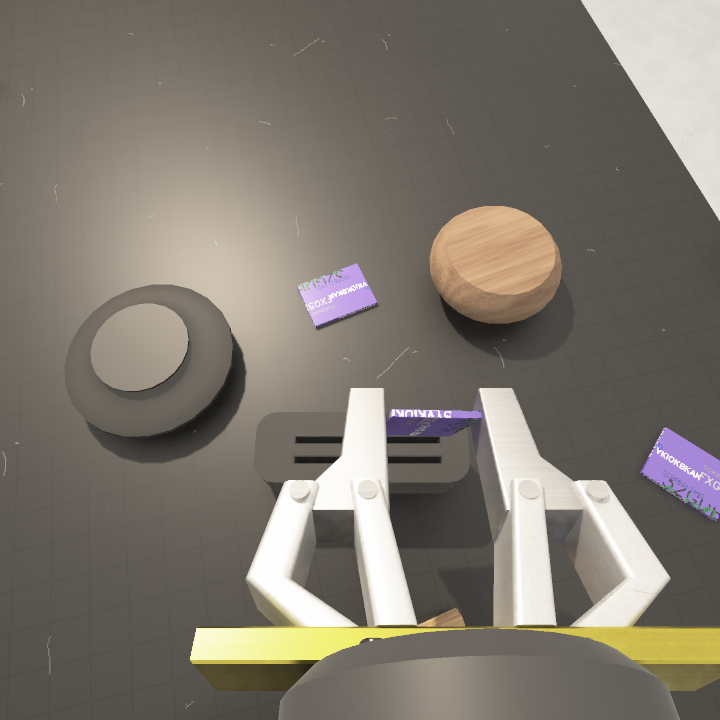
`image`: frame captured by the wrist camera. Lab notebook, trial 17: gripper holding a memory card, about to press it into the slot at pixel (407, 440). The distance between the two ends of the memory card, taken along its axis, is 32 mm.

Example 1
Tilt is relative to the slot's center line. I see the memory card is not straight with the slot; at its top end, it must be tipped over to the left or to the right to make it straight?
It must be tipped to the left.

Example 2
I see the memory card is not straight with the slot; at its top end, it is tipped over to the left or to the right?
It is tipped to the right.

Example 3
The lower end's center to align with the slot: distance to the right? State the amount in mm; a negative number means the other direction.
1

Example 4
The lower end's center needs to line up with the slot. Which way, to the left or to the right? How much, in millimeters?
right, 1 mm

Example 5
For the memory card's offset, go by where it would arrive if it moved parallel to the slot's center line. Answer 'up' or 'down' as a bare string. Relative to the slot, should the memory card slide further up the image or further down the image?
up

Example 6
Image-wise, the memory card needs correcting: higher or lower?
Higher

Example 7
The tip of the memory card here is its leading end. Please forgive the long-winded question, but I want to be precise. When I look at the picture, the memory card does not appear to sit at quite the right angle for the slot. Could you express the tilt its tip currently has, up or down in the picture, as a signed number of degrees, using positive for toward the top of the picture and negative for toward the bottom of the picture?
+6.1°

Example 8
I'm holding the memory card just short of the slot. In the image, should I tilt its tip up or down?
Down

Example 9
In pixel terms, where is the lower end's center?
[413, 432]

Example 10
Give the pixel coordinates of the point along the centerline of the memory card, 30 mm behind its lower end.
[435, 415]

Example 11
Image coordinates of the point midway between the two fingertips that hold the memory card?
[428, 407]

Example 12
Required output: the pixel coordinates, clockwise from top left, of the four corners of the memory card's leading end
[376, 428], [449, 430], [449, 436], [376, 435]

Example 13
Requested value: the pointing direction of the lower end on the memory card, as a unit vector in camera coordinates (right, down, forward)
[-0.10, 0.29, 0.95]

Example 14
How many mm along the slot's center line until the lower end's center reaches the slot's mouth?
Can't tell exactly when looking along the axis: probably 12 to 31 mm. A side view would help.

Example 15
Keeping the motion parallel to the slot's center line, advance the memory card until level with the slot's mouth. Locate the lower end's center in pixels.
[406, 450]

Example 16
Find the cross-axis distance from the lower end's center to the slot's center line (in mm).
4 mm
